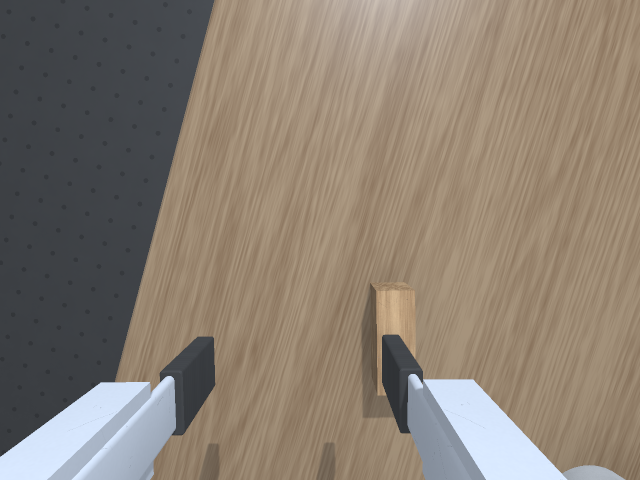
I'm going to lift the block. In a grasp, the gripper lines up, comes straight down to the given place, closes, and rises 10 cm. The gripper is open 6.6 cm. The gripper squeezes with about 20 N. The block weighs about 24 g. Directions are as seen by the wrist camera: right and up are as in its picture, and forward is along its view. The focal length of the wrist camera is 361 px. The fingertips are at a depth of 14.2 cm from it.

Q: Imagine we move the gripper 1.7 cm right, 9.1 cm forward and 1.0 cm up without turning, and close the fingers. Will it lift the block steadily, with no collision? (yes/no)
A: no

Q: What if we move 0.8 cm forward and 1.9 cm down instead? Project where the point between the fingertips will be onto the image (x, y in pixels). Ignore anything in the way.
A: (299, 400)

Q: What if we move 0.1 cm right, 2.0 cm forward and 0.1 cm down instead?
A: (303, 348)

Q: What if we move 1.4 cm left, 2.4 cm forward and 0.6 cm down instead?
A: (271, 356)

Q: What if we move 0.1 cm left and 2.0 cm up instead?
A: (296, 311)
